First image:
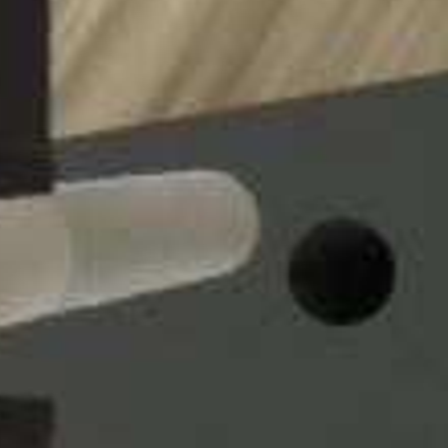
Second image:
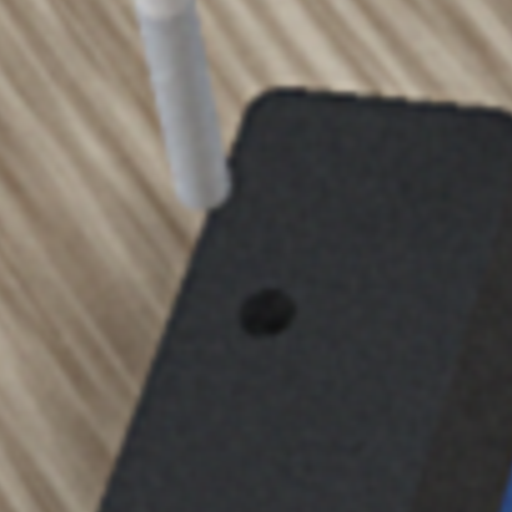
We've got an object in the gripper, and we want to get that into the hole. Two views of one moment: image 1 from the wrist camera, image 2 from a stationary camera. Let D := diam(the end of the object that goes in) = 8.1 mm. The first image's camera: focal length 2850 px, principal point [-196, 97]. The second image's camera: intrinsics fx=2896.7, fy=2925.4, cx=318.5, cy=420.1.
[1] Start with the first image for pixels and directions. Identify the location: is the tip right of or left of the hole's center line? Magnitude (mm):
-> left, 3.1 mm
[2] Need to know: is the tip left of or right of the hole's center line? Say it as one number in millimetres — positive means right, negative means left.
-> -3.1
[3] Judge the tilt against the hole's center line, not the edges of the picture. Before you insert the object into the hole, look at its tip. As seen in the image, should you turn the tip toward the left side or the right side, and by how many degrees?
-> The left side, 2 degrees
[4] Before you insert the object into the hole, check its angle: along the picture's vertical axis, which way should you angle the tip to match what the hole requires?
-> Down
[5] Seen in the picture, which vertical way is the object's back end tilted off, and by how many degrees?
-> Down, 9°
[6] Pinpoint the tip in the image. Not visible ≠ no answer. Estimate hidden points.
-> [209, 223]
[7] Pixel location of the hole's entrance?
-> [341, 272]
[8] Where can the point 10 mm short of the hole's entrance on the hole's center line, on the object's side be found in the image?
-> [318, 260]
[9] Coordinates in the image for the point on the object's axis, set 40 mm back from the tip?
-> [49, 248]
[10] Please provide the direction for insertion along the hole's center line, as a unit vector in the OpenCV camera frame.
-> [0.36, 0.15, 0.92]
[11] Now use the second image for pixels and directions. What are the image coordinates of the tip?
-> [203, 189]
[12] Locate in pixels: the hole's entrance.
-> [266, 313]
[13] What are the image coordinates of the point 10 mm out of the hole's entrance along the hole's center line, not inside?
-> [252, 276]
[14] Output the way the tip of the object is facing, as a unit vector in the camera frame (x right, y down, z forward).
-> [0.08, 0.48, 0.88]
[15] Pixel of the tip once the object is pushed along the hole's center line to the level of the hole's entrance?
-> [257, 328]
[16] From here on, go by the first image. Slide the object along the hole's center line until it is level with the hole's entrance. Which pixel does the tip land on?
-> [306, 269]
